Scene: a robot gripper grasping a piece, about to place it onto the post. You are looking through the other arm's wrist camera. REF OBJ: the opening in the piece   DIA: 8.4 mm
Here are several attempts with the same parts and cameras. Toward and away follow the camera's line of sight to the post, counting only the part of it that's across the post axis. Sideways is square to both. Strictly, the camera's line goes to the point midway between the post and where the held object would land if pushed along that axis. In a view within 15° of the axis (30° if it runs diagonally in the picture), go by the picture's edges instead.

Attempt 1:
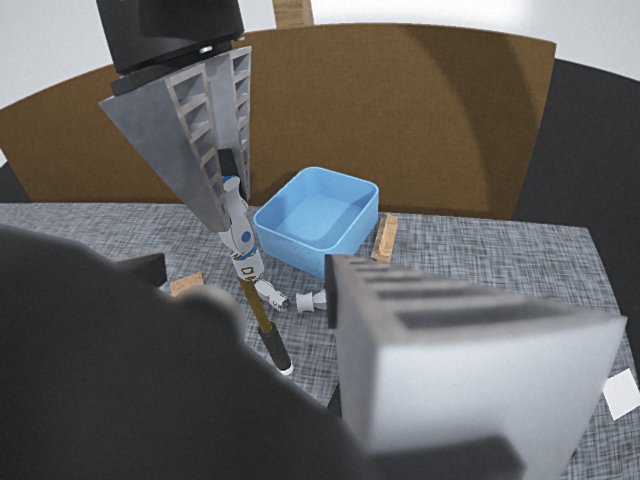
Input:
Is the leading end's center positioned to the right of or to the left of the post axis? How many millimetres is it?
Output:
5.6 mm right
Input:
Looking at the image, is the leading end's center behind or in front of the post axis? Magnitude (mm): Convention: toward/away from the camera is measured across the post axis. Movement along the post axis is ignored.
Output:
1.3 mm behind

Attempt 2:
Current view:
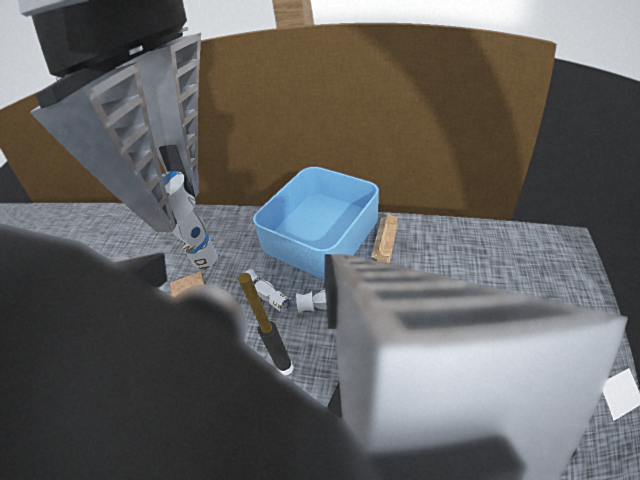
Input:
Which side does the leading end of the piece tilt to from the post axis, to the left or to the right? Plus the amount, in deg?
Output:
2 deg right
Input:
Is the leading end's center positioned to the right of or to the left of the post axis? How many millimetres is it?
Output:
16.7 mm left
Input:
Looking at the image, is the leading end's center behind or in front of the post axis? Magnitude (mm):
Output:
15.4 mm behind

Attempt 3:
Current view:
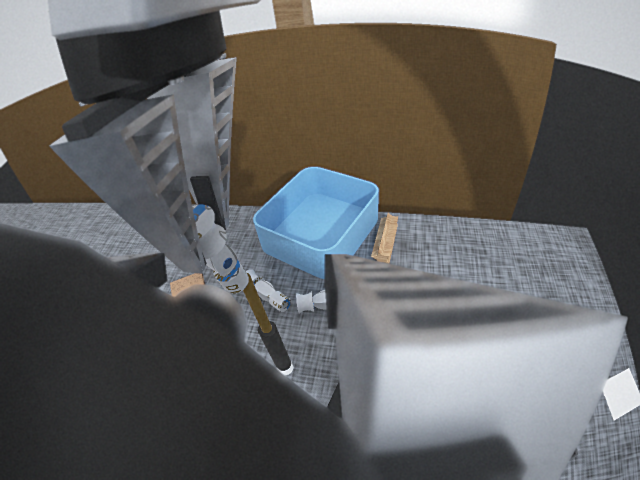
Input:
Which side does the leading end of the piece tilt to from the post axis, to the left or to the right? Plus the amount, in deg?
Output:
6 deg right
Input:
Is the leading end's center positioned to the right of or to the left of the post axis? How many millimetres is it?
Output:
5.6 mm left
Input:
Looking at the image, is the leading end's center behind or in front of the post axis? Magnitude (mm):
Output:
1.3 mm in front

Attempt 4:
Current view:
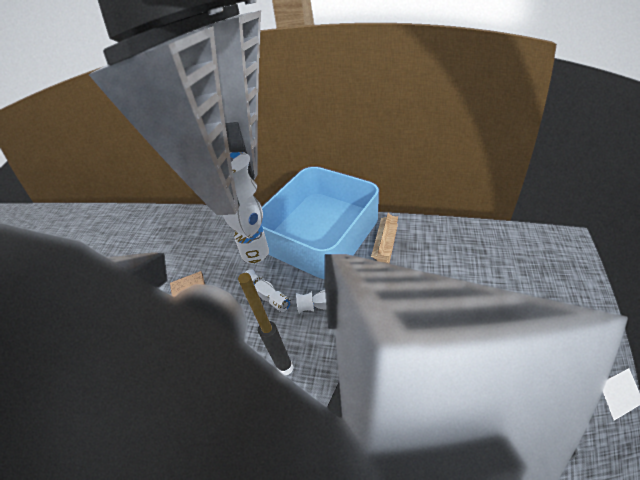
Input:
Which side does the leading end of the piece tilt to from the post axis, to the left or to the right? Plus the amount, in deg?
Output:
1 deg left
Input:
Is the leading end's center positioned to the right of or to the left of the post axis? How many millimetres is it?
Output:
11.4 mm right

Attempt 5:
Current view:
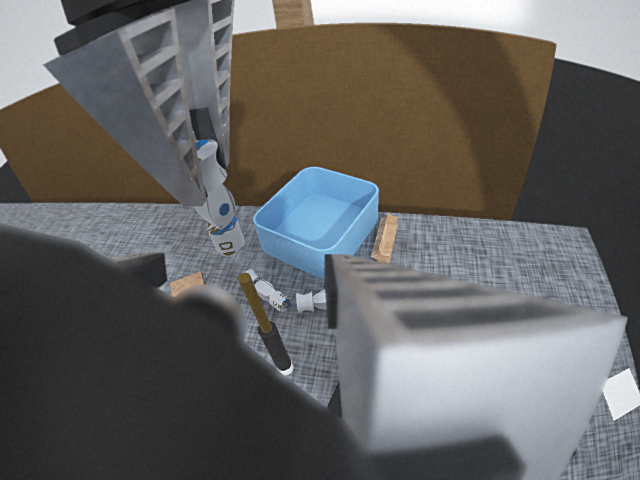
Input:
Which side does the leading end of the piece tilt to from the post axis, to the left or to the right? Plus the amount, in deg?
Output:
0 deg
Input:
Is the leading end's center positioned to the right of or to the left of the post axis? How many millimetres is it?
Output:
0.0 mm
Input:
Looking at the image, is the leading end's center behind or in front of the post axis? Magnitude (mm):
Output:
0.0 mm

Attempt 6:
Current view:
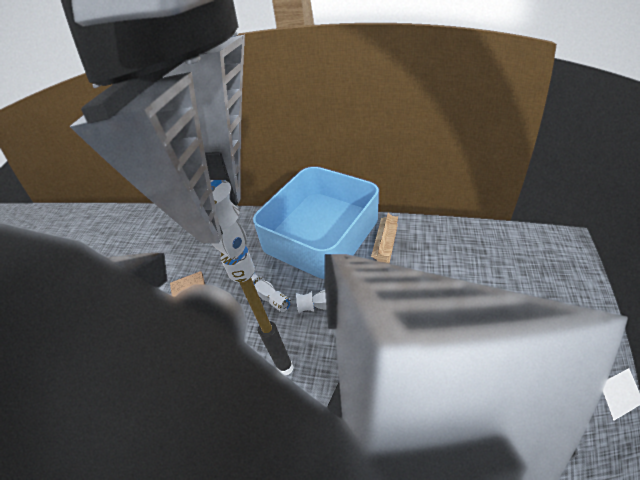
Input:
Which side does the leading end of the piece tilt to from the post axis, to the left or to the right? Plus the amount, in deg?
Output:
0 deg
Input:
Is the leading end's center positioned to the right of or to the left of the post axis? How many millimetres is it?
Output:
0.0 mm
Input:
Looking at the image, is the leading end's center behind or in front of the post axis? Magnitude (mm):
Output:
0.1 mm in front

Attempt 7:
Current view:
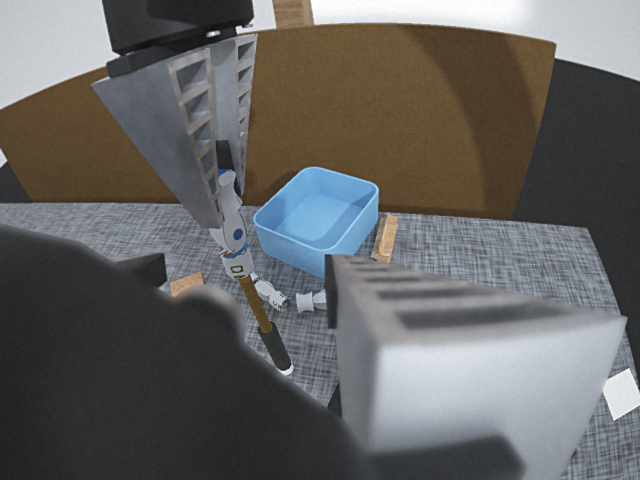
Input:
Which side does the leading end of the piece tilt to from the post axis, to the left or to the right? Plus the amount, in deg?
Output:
5 deg left
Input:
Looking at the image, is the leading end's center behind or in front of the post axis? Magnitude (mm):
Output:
1.5 mm in front

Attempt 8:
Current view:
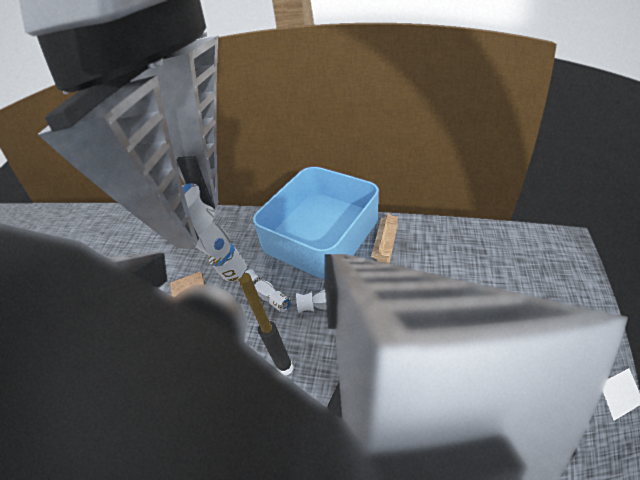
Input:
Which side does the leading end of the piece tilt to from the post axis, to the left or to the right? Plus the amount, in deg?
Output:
10 deg right
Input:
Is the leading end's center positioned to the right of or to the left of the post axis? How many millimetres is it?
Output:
3.6 mm left
